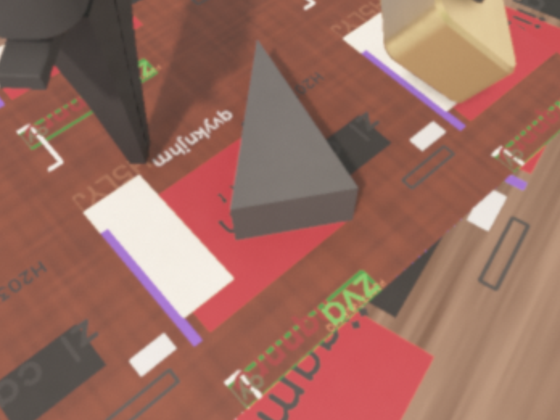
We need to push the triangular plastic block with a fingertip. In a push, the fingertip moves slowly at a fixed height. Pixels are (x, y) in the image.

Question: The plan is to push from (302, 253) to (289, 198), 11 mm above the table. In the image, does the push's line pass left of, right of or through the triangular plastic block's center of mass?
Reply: Through it

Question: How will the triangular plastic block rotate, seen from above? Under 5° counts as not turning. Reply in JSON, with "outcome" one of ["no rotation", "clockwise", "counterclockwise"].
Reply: {"outcome": "no rotation"}
